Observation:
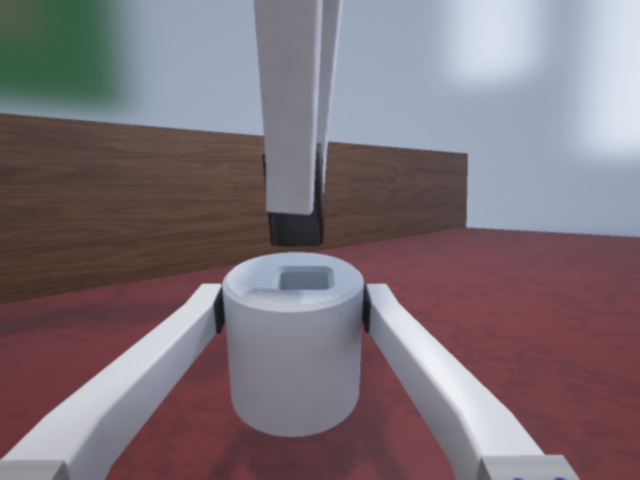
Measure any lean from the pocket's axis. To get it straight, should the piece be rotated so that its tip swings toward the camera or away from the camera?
Toward the camera
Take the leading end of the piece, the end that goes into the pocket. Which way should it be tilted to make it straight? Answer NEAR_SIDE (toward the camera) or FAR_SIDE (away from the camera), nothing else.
NEAR_SIDE
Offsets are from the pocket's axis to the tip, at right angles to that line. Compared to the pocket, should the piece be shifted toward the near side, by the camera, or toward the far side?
Toward the far side, 1.6 mm.
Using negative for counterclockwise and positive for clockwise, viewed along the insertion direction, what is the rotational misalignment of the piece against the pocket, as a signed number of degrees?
+4°
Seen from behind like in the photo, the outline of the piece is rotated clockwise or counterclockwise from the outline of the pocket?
clockwise
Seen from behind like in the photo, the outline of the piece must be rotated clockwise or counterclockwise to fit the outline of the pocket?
counterclockwise
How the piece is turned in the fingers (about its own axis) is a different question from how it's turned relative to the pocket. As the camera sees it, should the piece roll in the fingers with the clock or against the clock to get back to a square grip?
with the clock
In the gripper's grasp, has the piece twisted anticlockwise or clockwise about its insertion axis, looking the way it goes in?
Anticlockwise
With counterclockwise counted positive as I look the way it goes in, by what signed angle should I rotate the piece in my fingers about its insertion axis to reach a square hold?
-4°
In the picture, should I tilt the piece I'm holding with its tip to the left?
Yes
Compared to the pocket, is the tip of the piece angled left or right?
Right.
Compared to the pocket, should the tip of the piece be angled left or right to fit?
Left.
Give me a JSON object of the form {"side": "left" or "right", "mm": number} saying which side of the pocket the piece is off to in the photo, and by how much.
{"side": "left", "mm": 1.7}
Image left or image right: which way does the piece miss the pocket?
Image left
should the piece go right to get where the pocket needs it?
yes
